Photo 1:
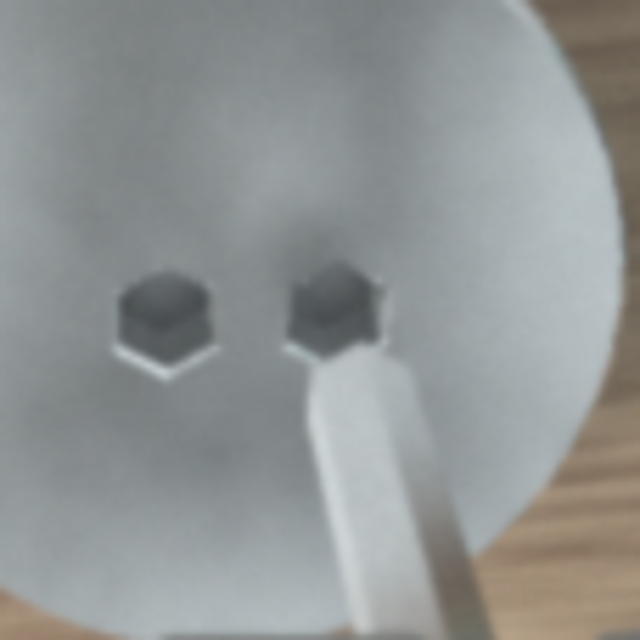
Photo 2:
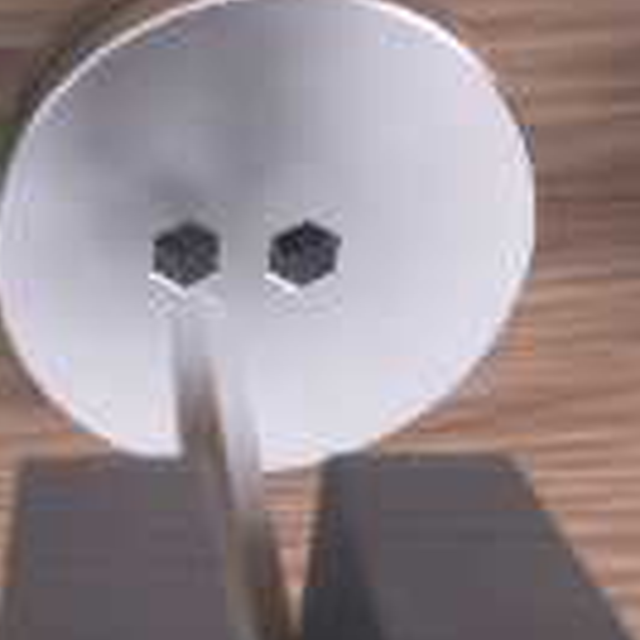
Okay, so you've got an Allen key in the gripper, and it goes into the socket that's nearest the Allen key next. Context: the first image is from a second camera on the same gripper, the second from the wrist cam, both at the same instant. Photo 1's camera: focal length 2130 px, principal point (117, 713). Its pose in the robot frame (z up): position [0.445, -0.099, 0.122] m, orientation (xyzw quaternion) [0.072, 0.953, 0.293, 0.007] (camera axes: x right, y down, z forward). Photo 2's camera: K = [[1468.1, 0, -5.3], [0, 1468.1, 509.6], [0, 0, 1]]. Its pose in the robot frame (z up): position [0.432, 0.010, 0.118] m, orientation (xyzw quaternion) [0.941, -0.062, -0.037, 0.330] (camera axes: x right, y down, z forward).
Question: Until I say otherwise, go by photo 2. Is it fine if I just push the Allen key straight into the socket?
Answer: Yes. It's lined up and straight, so slide it straight in.
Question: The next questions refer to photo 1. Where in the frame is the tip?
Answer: (357, 392)
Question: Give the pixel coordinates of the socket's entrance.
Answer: (336, 317)
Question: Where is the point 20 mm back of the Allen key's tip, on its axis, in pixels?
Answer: (412, 592)
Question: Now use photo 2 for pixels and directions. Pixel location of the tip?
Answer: (196, 319)
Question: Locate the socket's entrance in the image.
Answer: (186, 256)
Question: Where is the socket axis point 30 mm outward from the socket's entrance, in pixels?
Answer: (220, 483)
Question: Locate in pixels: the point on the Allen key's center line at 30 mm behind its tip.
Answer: (236, 582)
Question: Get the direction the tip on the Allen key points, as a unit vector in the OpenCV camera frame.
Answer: [0.03, -0.63, 0.78]
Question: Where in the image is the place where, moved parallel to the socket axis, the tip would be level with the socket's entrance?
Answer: (187, 257)
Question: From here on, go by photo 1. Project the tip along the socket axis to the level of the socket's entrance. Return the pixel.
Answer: (336, 316)
